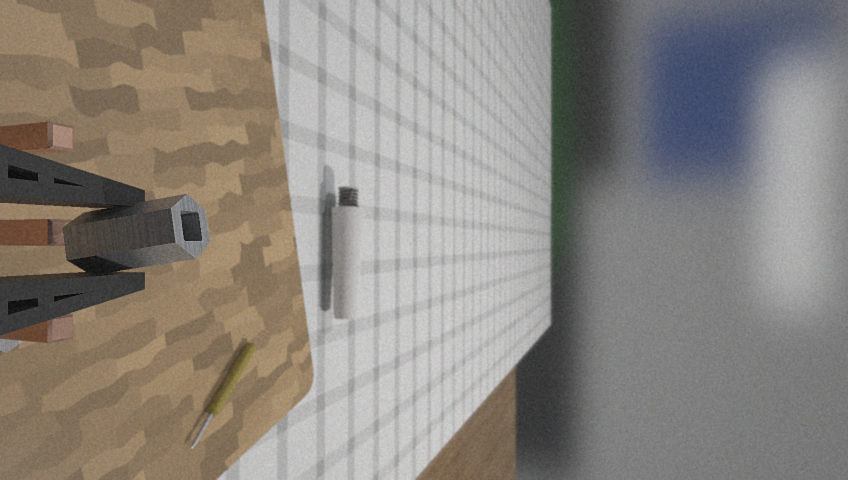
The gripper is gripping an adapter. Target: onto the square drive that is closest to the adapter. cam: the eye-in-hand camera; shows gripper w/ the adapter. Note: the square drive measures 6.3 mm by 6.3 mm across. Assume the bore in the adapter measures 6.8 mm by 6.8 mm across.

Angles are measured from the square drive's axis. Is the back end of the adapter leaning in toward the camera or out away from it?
away

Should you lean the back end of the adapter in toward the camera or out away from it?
toward

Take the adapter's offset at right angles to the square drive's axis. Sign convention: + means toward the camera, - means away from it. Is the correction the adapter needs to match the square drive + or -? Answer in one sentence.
The correction is -.

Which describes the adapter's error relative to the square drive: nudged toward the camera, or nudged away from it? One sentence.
It's nudged toward the camera.

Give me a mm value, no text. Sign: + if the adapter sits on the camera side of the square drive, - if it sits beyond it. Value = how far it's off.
1.0

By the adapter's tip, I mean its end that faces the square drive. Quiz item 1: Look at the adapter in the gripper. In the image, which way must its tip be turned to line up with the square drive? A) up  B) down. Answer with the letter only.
A

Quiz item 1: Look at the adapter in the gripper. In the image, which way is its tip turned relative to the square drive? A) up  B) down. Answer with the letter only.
B

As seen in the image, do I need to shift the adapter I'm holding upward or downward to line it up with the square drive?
upward

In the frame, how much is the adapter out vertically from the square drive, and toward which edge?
2.7 mm, toward the bottom edge

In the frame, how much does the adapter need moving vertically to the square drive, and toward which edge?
2.7 mm, toward the top edge
